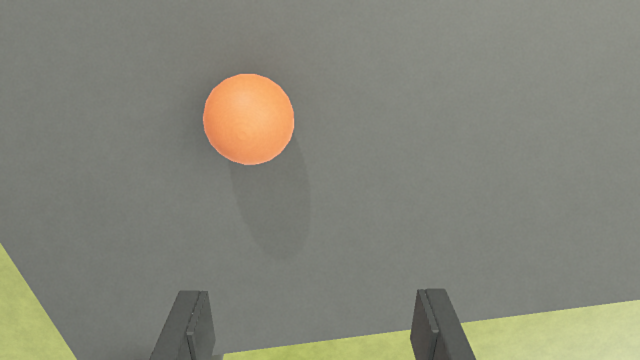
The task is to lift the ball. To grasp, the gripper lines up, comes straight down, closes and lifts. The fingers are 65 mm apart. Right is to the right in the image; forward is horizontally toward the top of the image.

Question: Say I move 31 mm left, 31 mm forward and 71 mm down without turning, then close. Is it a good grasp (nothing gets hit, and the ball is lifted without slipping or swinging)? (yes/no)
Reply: no
